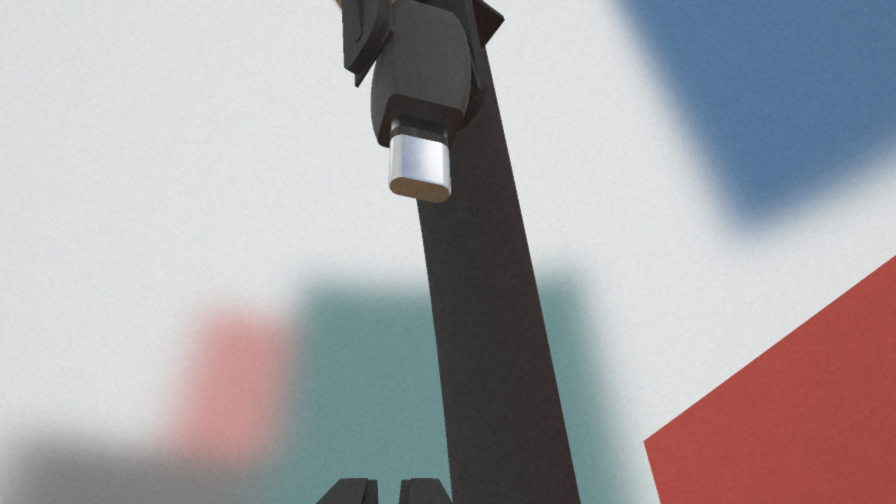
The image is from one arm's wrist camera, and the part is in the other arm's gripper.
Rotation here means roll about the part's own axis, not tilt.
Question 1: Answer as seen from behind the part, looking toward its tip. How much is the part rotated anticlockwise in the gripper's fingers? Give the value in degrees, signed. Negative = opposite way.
-19
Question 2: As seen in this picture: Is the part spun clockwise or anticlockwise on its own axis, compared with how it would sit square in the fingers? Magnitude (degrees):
Anticlockwise, 19°
